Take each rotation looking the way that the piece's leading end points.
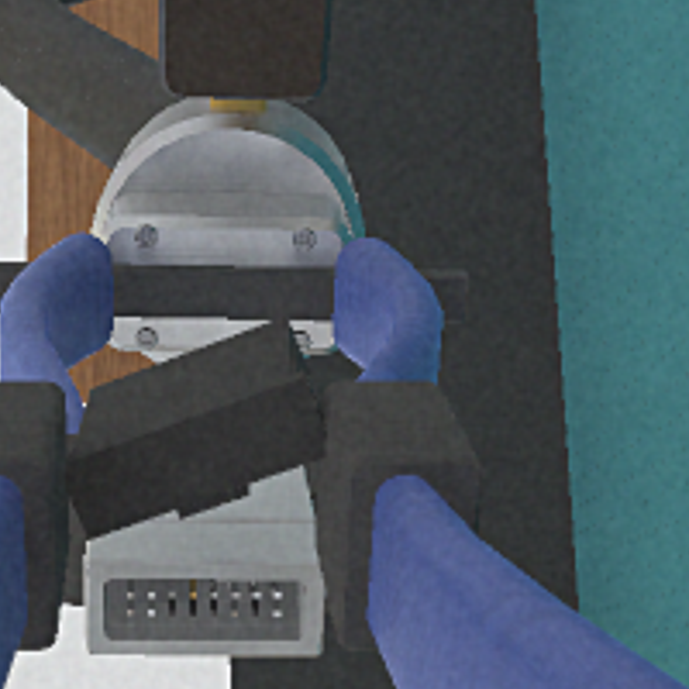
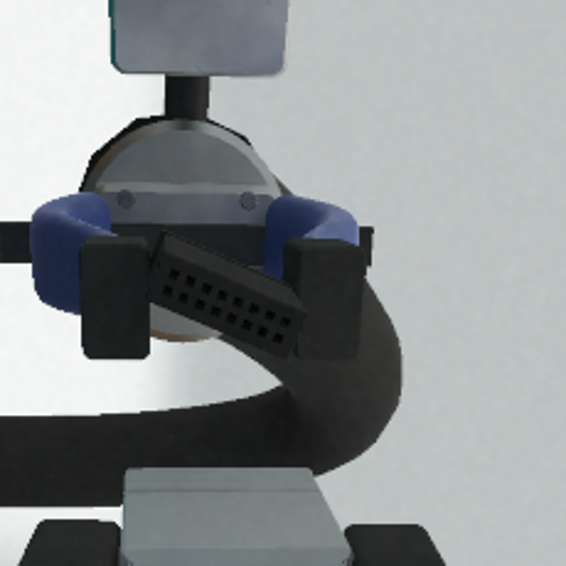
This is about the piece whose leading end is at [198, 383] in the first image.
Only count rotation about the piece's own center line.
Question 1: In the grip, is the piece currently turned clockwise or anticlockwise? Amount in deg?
22° anticlockwise
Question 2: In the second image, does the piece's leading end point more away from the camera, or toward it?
Toward
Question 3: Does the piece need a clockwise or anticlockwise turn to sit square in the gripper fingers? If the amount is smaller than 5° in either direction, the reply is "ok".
Clockwise
